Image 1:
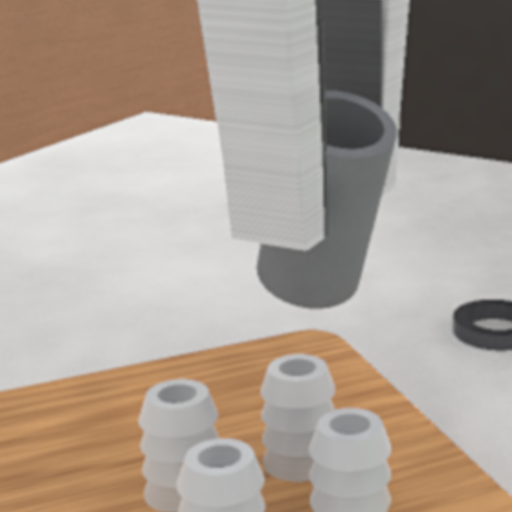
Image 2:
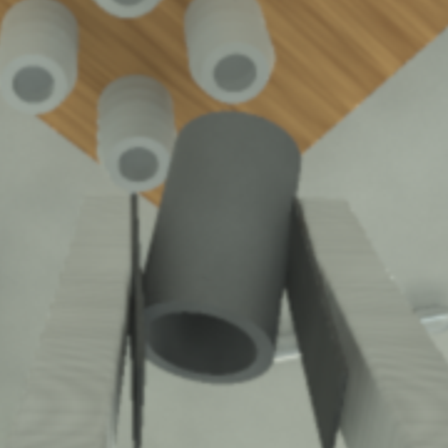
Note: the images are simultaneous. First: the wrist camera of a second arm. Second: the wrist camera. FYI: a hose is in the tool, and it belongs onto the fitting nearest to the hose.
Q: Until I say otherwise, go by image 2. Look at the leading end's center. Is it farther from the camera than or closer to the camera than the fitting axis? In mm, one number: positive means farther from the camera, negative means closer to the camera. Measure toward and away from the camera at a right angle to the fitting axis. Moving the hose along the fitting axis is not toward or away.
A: 3.4
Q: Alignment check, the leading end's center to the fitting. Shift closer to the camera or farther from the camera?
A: Closer
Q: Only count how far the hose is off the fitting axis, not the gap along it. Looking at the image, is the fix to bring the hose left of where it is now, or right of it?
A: The fix is to bring it right.
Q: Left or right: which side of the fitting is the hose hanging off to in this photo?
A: left
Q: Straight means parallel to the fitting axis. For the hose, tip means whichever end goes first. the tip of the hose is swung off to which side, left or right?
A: right
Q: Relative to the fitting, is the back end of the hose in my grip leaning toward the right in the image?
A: No
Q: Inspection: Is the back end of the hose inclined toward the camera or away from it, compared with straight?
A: The back end is inclined 14° away from the camera.
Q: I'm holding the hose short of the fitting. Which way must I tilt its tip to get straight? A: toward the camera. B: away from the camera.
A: B
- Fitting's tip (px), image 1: (297, 367)
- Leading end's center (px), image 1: (308, 273)
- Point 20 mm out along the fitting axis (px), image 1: (295, 285)
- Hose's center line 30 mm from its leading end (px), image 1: (332, 162)
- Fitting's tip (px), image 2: (234, 73)
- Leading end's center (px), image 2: (237, 154)
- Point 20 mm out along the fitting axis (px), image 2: (246, 123)
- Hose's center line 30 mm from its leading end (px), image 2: (210, 293)
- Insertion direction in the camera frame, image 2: [0.02, -0.49, 0.87]
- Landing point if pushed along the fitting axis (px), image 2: (224, 91)
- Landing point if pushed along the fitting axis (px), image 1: (309, 374)
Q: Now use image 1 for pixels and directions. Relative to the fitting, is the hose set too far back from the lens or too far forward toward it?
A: Too far forward toward the lens, 3.4 mm.
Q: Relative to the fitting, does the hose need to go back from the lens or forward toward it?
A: Back from the lens, 3.4 mm.
